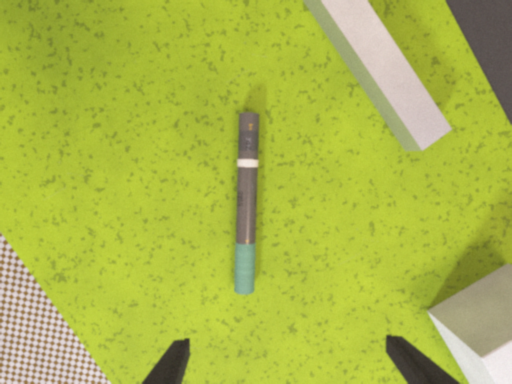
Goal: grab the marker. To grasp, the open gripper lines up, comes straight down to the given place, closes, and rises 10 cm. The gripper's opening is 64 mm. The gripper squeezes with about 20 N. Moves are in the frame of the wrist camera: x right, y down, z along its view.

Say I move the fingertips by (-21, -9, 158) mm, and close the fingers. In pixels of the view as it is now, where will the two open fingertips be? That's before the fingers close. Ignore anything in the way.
(202, 244) and (283, 243)

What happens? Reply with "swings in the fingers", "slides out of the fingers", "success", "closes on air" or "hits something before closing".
success
